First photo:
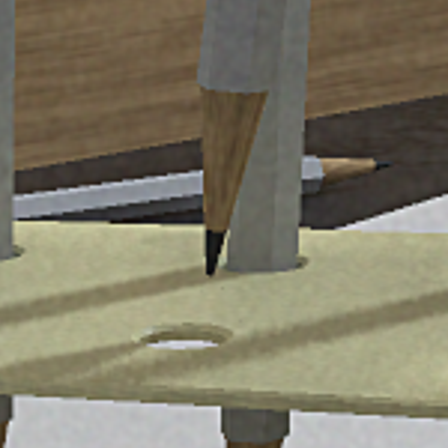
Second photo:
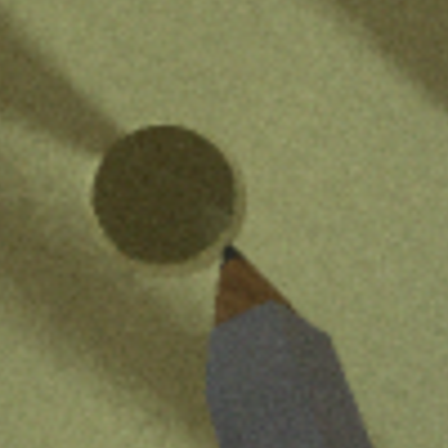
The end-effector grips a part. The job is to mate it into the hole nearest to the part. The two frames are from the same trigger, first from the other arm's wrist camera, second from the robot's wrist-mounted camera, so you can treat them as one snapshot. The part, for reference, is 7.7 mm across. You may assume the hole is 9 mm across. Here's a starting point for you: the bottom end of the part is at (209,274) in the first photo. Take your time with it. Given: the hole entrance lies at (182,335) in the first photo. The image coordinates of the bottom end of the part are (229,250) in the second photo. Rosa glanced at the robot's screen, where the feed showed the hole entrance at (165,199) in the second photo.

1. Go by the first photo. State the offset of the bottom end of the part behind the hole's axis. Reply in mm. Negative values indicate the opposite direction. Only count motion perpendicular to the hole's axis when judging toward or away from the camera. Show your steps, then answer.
The first photo: leading end at (209,274), hole at (182,335)
The second photo: leading end at (229,250), hole at (165,199)
Let g be the gap along the axis, d the offset away from the first photo's camera, and s the offset to the right in the first photo
s ≈ 2.5 mm
In the first photo it looks 5.9 mm out along the axis: 0.97 g + 0.25 d = 5.9
In the second photo it looks 2.8 mm across the axis (right is positive): 1.0 d - 0.09 s = 2.8
Solving: g = 5.3 mm, d = 3.0 mm
So: 3.0
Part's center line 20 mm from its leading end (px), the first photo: (237,66)
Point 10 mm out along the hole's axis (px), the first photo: (185,234)
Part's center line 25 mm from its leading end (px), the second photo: (283,413)
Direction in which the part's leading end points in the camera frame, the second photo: [-0.21, -0.52, 0.83]
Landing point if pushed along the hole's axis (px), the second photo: (221,228)
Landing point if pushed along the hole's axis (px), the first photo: (207,327)
